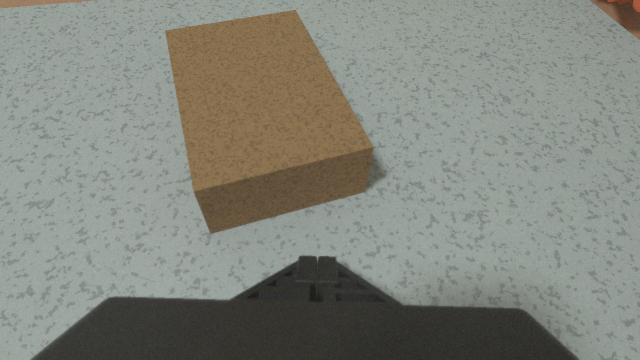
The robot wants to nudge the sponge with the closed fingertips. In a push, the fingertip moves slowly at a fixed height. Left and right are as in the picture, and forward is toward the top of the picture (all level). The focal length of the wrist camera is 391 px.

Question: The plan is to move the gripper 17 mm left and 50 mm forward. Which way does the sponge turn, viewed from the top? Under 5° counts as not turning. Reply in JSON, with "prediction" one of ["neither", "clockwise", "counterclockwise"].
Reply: {"prediction": "neither"}

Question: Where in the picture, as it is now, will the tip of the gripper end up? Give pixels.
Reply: (278, 165)

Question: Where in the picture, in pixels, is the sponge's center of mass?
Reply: (259, 106)
